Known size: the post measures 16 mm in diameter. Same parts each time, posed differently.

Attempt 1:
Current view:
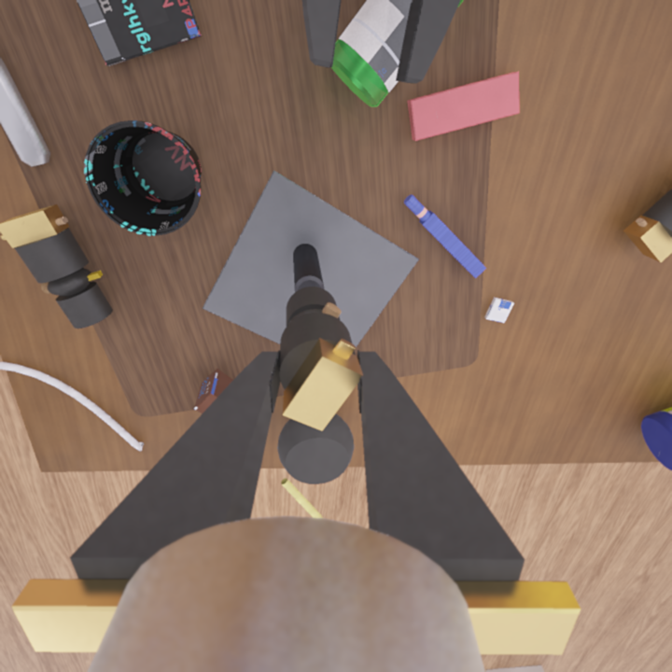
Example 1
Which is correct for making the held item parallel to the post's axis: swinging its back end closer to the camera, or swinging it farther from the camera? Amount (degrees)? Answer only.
0 degrees
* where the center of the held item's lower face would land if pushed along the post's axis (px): (309, 291)

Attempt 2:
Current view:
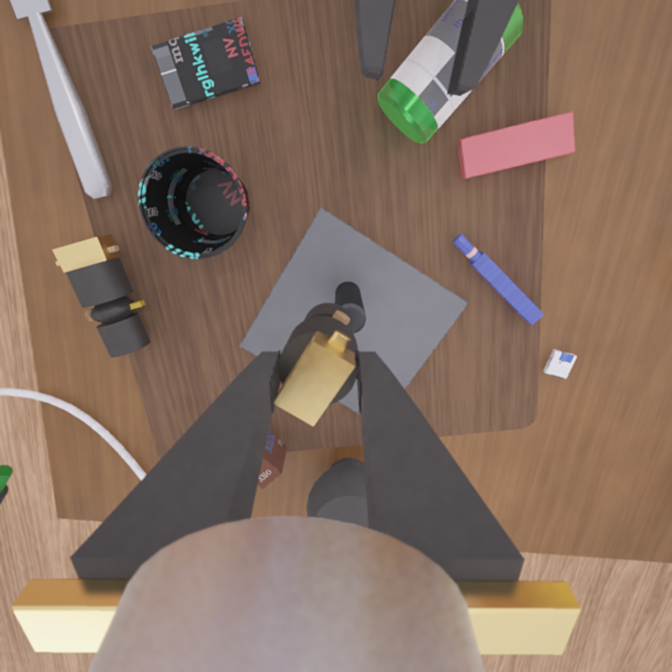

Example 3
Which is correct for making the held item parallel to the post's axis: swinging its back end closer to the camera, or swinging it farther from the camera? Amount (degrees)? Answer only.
0 degrees
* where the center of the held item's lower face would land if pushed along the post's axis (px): (328, 325)

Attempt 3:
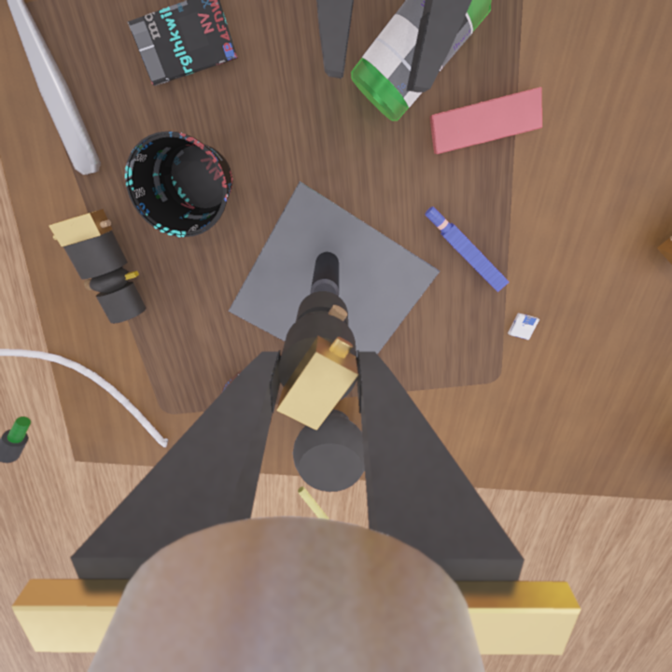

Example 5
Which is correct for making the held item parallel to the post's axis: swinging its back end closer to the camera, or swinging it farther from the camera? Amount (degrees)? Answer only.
0 degrees
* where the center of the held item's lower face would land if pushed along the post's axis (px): (324, 293)

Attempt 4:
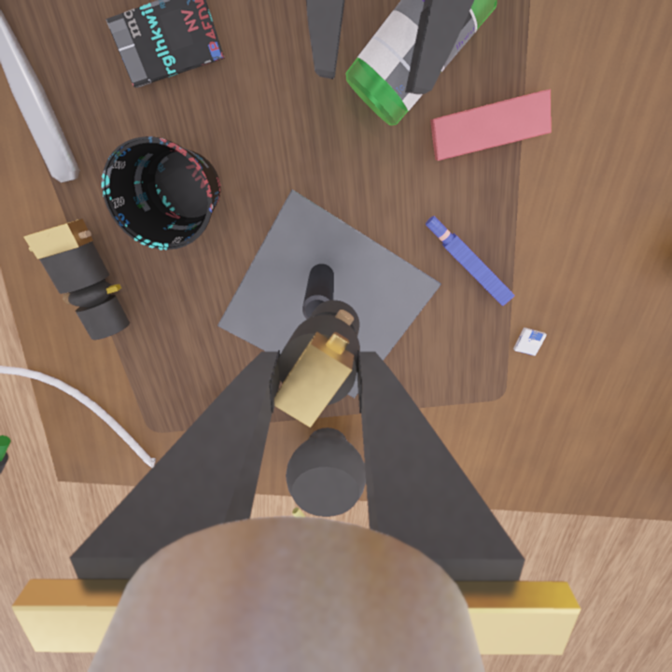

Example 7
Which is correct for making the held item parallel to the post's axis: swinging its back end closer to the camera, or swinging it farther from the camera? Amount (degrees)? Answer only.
5 degrees farther
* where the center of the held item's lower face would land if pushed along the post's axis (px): (334, 316)

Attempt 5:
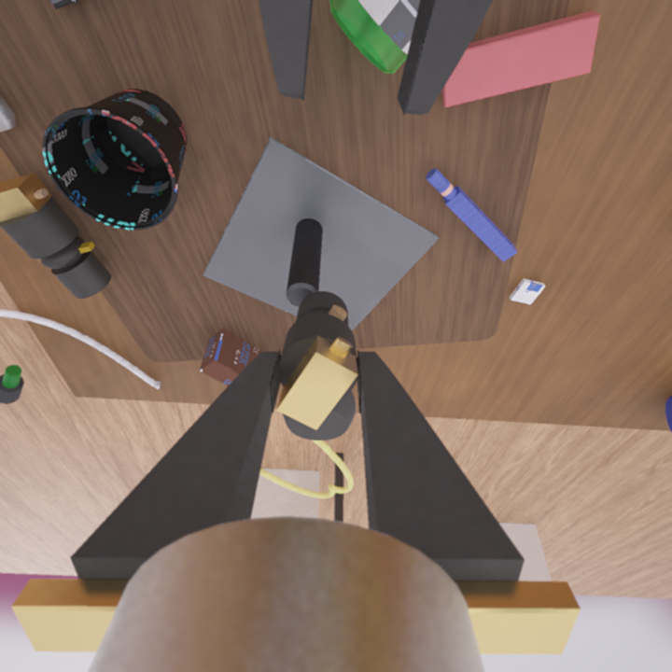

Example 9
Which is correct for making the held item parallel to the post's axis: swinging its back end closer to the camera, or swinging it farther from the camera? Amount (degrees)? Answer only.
21 degrees farther
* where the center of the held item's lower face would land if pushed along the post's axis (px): (323, 307)

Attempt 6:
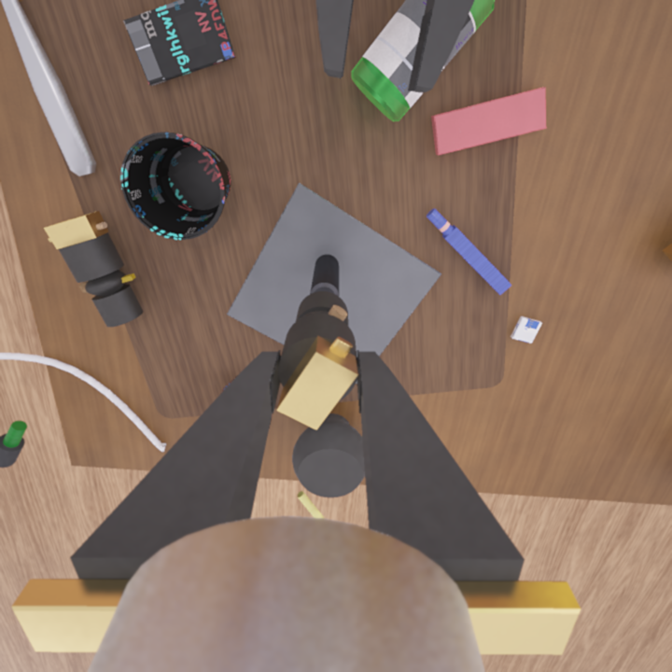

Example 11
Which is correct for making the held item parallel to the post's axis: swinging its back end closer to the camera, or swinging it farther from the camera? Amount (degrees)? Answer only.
0 degrees
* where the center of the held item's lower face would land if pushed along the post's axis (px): (324, 297)

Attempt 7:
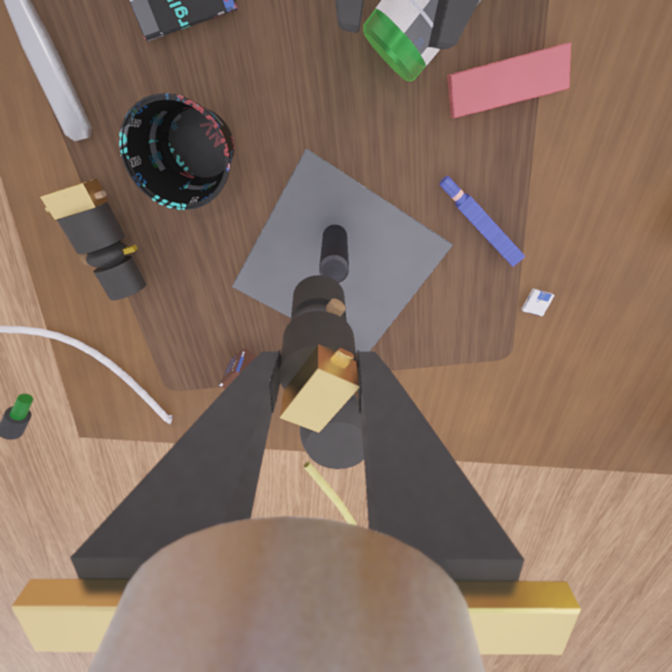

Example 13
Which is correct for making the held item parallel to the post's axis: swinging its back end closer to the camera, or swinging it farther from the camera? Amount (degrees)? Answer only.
7 degrees closer
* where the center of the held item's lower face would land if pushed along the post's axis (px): (320, 277)

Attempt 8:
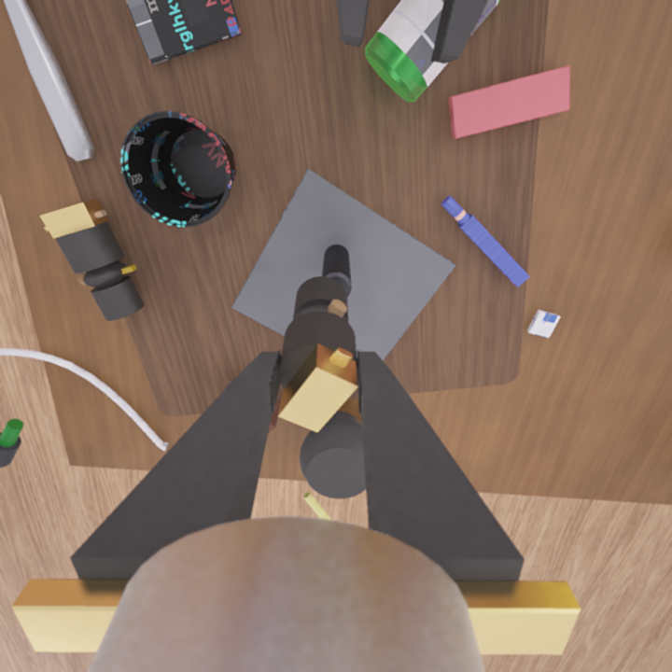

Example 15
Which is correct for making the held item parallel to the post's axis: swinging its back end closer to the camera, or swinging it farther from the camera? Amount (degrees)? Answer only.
10 degrees closer
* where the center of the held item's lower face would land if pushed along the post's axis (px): (322, 288)
